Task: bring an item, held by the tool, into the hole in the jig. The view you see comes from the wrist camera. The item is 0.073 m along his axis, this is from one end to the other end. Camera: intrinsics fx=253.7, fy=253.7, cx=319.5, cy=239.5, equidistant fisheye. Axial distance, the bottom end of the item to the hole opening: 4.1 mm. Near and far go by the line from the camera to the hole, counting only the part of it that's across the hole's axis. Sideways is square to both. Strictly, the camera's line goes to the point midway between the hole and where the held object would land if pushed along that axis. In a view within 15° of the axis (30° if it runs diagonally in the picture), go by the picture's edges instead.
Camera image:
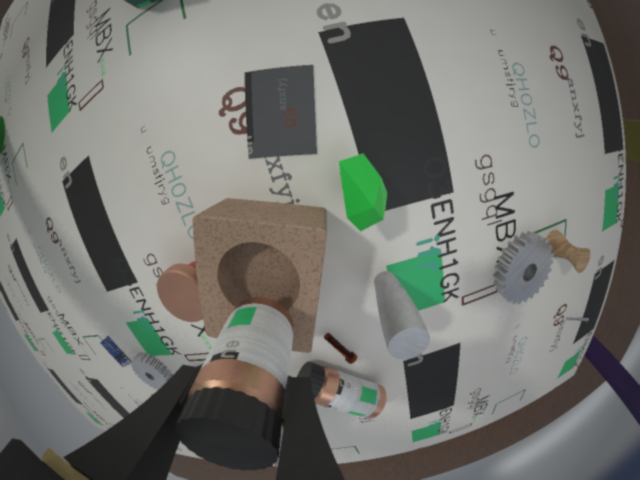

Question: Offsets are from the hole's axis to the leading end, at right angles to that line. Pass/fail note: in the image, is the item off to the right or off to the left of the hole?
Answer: Off to the right

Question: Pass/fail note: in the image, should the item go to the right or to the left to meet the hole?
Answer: To the left

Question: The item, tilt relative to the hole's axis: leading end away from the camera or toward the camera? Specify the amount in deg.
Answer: Away, 8°

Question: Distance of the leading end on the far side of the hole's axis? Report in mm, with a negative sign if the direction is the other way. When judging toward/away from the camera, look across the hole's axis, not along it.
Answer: 19.7

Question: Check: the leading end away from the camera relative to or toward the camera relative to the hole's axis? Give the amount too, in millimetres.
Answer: Away, 19.7 mm

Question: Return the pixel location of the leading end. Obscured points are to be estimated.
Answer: [262, 323]

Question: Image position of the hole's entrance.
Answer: [257, 282]

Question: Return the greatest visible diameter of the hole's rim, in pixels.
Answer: 86 px

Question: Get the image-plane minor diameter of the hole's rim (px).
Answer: 71 px

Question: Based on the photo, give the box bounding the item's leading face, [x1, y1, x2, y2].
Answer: [235, 298, 289, 345]

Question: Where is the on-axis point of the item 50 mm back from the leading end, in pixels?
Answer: [240, 394]

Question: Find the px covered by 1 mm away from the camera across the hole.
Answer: 1.7

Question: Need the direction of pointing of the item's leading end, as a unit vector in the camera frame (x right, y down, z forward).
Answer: [-0.04, -0.23, 0.97]

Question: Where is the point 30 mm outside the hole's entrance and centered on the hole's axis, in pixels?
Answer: [239, 320]

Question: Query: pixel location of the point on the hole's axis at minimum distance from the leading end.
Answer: [255, 286]

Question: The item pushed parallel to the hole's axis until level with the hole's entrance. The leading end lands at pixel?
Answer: [263, 318]

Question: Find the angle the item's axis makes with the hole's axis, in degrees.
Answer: 8°
